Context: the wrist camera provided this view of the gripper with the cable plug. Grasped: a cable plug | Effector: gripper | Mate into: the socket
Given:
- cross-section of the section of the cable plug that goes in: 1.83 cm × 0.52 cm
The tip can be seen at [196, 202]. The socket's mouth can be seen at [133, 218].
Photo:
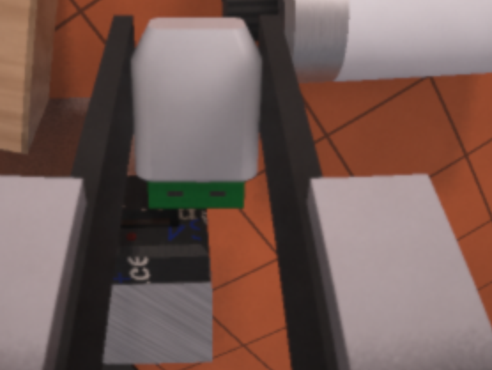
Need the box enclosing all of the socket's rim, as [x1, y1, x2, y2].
[85, 208, 179, 228]
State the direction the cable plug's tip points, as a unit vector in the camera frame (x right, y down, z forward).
[0.00, 0.94, 0.33]
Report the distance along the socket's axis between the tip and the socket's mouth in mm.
5.0 mm
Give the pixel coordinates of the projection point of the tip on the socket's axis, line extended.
[131, 199]
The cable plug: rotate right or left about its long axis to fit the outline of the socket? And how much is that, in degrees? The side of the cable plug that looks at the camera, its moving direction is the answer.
right, 1.7 deg
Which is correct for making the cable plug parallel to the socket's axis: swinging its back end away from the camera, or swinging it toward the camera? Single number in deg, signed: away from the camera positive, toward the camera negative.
-5.9
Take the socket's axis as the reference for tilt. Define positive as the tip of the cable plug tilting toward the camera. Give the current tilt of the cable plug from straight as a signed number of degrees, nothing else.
5.9
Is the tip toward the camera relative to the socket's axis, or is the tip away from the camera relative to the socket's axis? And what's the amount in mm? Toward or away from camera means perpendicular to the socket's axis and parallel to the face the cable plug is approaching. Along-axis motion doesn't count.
toward, 2.1 mm
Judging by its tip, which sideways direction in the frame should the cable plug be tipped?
Right
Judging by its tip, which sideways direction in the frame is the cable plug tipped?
Left
